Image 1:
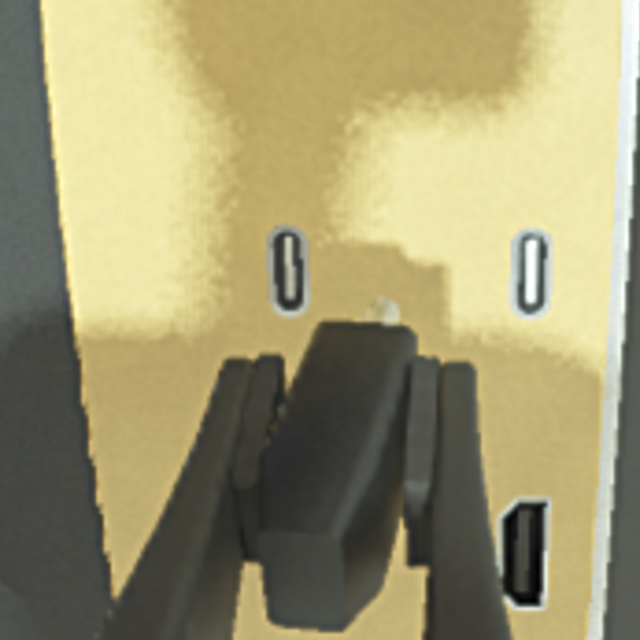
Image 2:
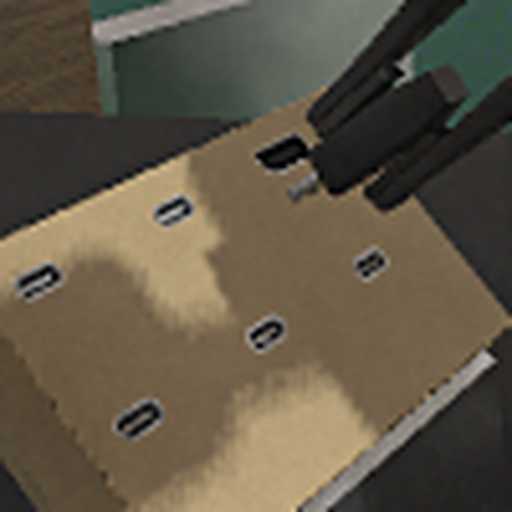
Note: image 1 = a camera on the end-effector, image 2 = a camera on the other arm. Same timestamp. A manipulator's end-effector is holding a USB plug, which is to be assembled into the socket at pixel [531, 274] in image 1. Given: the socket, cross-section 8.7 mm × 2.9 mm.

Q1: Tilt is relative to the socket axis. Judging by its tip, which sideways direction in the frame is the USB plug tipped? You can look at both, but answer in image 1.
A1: Right

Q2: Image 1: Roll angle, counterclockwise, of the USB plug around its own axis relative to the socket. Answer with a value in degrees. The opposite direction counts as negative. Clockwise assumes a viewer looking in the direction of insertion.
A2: 0.0

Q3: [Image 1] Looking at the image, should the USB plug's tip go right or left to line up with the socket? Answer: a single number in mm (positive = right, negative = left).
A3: 12.9

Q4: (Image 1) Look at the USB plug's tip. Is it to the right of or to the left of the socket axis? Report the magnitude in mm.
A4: 12.9 mm left

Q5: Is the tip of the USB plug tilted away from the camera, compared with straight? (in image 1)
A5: No

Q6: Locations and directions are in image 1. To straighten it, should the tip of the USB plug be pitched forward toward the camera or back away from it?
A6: The tip should be pitched back away from the camera.

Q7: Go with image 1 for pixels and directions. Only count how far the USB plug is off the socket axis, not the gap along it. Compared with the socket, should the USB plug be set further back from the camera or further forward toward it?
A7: Further back

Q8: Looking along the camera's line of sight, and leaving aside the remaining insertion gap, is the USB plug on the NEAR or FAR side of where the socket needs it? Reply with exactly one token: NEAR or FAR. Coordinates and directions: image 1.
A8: NEAR

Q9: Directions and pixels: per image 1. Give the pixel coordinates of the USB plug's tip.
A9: (385, 340)

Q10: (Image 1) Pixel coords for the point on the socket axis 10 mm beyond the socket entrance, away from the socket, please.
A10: (533, 316)

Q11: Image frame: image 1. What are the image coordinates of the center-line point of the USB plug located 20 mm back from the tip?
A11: (335, 486)

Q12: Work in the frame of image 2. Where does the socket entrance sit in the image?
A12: (174, 211)

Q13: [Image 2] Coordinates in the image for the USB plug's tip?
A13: (300, 192)

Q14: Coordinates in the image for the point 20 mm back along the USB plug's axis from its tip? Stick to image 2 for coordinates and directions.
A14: (398, 121)

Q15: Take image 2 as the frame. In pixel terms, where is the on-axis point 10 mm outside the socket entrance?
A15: (211, 173)

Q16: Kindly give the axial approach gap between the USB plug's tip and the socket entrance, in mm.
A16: 23.6

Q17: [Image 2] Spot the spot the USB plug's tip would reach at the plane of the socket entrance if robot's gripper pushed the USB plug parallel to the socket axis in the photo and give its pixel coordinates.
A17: (208, 283)

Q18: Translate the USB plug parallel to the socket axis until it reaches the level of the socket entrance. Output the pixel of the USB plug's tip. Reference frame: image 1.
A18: (402, 235)

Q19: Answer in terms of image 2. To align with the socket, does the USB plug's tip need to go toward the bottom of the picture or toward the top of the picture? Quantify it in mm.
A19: 11.8 mm up
